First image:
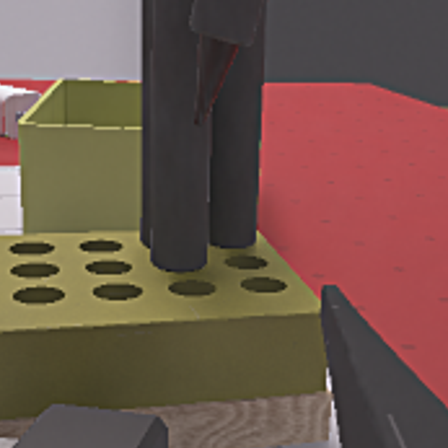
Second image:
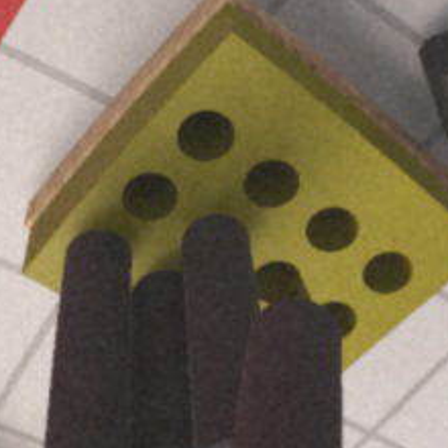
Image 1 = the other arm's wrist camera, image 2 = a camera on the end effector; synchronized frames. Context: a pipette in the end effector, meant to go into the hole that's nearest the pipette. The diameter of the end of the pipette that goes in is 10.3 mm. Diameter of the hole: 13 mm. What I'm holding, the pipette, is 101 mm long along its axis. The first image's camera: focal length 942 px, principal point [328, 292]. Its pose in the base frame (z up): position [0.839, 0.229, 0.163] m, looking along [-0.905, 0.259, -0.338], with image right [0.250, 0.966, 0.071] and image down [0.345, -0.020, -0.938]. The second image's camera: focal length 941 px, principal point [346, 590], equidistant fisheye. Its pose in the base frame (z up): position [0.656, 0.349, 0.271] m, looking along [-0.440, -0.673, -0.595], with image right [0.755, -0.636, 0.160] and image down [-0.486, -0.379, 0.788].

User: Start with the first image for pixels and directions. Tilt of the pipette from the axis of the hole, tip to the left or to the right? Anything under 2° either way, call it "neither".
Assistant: Left
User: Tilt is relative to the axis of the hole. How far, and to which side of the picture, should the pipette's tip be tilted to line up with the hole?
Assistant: 12° to the right
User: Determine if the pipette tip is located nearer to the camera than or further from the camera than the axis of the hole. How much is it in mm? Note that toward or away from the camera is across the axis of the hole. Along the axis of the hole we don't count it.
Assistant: 1.5 mm nearer
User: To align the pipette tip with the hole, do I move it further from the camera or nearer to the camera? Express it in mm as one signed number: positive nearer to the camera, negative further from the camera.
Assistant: -1.5
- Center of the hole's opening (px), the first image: [192, 288]
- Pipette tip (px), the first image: [198, 125]
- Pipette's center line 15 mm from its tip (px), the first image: [213, 66]
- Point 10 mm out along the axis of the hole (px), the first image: [193, 252]
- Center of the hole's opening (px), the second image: [271, 184]
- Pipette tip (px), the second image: [299, 283]
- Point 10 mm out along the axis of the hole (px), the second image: [276, 204]
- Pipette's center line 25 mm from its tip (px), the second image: [294, 345]
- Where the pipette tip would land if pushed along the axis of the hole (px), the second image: [275, 178]
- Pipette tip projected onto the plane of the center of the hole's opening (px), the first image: [194, 290]
